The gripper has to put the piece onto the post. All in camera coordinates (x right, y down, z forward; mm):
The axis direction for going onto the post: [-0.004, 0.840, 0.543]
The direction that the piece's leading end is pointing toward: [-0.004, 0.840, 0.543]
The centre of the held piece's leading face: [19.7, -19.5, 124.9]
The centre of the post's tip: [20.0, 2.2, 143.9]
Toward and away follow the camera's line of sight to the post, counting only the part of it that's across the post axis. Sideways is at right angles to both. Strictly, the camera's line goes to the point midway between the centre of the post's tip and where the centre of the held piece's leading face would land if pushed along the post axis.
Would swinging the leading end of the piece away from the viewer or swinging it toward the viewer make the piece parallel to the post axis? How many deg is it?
0 degrees
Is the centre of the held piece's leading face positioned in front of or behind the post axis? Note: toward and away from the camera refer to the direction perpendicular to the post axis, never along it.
In front
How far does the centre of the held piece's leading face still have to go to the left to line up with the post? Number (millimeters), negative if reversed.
0.3
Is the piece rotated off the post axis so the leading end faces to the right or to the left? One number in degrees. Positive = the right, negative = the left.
0
